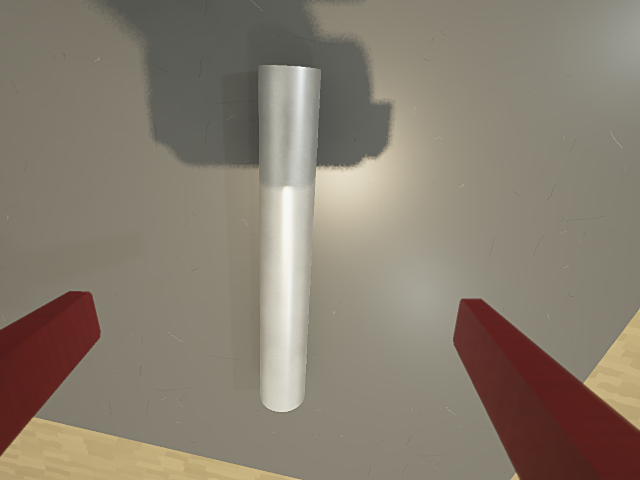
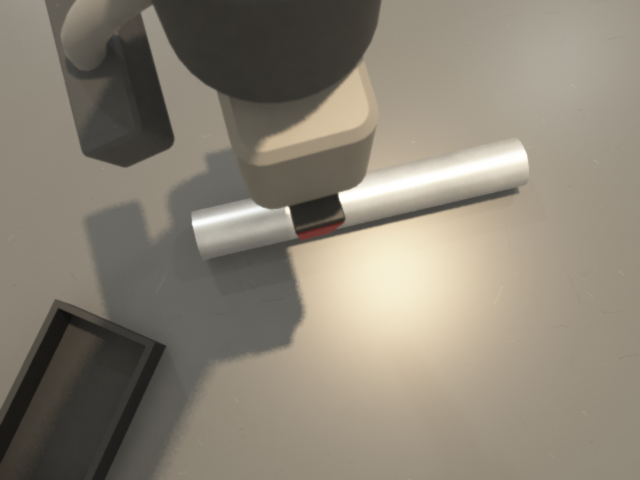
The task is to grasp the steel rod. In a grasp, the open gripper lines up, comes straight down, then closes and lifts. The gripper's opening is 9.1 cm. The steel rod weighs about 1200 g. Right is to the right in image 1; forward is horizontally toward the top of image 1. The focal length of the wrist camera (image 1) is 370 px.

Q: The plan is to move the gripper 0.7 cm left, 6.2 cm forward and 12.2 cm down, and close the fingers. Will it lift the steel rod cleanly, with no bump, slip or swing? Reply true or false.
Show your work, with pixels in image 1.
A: Open fingertips: (193, 71) and (375, 75)
Their height above the table: 1.6 cm
Way in: clear.
The fingers overlap it by 1.5 cm from their tips.
Width at the pads: 3.1 cm
Once gripped, the pads press on it about 5° from head-on.
Weight: about 1200 g
Center of mass: (285, 259), 10.2 cm horizontally from the middle of where it's gripped
That's more twist than the pads can resist.
Answer: false

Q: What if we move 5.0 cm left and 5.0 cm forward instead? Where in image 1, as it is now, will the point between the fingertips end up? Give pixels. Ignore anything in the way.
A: (22, 109)

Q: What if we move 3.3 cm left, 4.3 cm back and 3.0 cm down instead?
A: (201, 371)

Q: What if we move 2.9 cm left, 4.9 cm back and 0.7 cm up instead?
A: (181, 477)

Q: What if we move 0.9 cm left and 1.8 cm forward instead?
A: (233, 250)

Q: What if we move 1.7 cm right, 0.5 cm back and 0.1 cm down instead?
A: (344, 331)

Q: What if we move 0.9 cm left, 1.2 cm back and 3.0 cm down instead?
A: (261, 298)

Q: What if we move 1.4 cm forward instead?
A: (274, 265)

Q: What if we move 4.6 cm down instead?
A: (290, 246)
